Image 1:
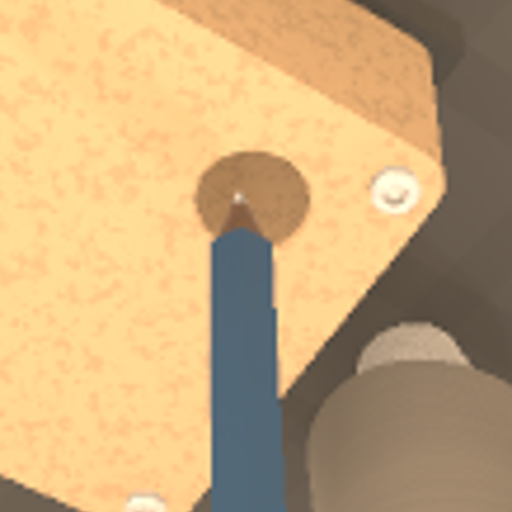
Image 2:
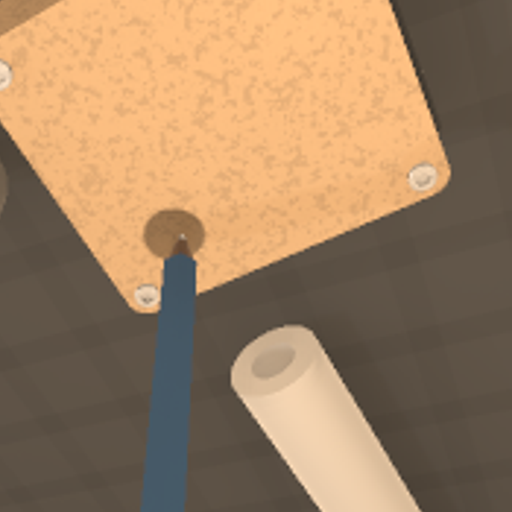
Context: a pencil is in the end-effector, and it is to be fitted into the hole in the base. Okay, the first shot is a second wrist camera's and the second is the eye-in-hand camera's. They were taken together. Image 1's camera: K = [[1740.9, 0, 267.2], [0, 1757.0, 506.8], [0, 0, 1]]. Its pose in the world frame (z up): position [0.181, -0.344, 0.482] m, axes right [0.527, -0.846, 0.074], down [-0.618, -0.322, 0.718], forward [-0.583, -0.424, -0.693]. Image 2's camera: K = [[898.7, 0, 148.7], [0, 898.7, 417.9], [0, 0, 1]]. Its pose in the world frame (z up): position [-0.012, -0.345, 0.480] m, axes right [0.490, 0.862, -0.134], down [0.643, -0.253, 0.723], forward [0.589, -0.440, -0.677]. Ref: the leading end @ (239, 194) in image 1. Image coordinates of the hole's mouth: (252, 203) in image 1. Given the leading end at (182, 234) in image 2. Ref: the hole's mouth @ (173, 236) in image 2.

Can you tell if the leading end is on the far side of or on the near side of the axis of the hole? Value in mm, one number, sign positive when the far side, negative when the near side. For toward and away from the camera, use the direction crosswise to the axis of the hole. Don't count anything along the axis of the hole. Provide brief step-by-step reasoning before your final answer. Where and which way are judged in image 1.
Image 1: leading end at (239, 194), hole at (252, 203)
Image 2: leading end at (182, 234), hole at (173, 236)
Let g be the gap along the axis, d the offset away from image 1's camera, and s the offset to the right in image 1
s ≈ -1.6 mm
In image 1 it looks -1.0 mm out along the axis: 0.55 g + 0.84 d + 0.01 s = -1.0
In image 2 it looks -0.5 mm out along the axis: 0.54 g - 0.42 d + 0.73 s = -0.5
Solving: g = 0.2 mm, d = -1.3 mm
Answer: -1.3
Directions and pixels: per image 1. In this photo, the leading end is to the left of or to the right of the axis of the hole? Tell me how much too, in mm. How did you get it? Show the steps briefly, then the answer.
Leading end at (239, 194), hole at (252, 203)
Gap along the axis ≈ 0.2 mm
Pushed straight in, it lands at (239, 193)
Its miss has a component of 13.3 px left
Scale that way ≈ 8.54 px/mm
Offset = 13.3 / 8.54 = 1.6 mm
Answer: 1.6 mm left
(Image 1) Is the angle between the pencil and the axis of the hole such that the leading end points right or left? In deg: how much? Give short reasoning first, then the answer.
Leading end at (239, 194)
50 mm back along its center line: (246, 485)
If it were straight, that would be at (227, 485)
The difference has a component of 19.2 px right
At about 10.43 px/mm, that's 19.2 / 10.43 = 1.8 mm
Its tail end leans asin(1.8 / 50) = 2° that way, so its leading end points left
Answer: 2° left
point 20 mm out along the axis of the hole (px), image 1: (249, 306)
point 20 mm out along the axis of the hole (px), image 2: (171, 290)
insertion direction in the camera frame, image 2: [0.05, -0.69, 0.72]
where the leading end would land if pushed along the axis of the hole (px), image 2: (182, 234)
